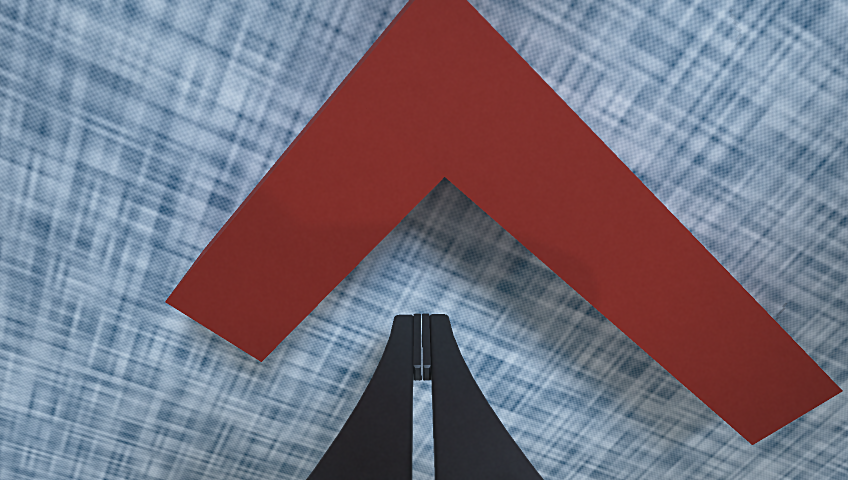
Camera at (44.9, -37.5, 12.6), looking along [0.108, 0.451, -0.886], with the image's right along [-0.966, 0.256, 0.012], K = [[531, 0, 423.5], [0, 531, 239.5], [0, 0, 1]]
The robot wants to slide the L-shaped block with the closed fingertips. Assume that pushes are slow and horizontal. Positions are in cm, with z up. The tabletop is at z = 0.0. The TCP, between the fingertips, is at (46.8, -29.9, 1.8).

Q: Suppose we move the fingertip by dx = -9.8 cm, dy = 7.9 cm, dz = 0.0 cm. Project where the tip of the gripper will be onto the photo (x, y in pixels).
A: (810, 458)

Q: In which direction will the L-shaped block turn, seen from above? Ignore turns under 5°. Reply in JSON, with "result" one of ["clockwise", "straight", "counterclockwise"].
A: {"result": "straight"}
